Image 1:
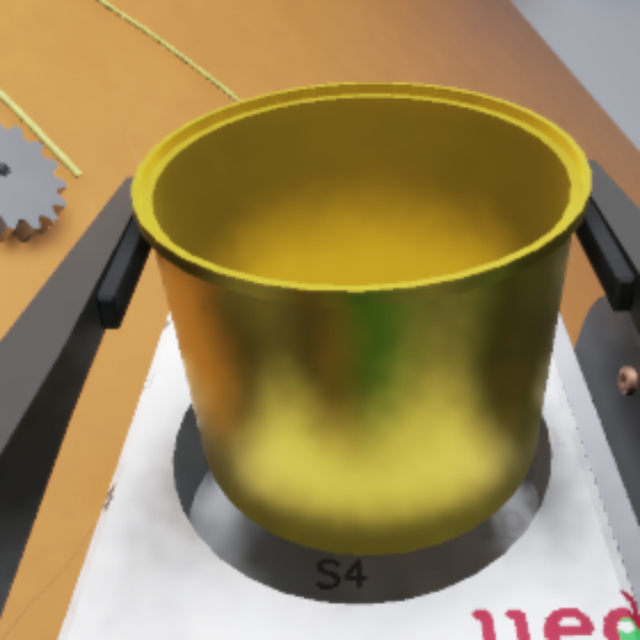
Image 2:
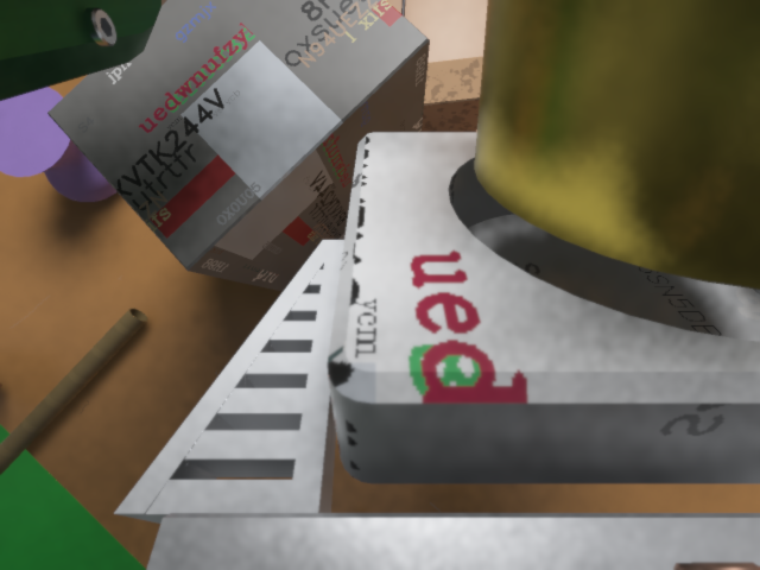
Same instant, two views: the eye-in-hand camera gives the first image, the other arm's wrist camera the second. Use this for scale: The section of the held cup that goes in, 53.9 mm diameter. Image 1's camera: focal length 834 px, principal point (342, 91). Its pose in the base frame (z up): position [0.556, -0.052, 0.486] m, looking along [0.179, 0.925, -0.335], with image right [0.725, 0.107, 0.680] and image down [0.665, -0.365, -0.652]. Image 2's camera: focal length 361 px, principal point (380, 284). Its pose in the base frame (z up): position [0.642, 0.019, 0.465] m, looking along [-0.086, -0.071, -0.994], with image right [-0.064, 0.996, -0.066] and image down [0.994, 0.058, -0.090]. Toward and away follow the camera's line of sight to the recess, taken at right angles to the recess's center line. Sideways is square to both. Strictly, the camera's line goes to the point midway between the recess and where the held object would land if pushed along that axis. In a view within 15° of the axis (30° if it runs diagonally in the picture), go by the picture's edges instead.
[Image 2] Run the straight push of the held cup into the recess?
Yes. It's lined up and straight, so slide it straight in.
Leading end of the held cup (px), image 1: (369, 410)
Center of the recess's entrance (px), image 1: (360, 431)
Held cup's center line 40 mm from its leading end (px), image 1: (360, 193)
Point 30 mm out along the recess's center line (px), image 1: (354, 277)
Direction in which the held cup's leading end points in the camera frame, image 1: [0.04, 0.93, 0.36]
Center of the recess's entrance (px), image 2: (636, 202)
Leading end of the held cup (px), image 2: (651, 179)
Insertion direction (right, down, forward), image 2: [0.00, 0.77, 0.63]
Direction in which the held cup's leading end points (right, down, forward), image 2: [0.00, 0.77, 0.63]
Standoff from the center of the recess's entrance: 4.7 mm
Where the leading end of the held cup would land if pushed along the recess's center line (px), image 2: (638, 206)
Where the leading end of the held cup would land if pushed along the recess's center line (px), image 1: (369, 433)
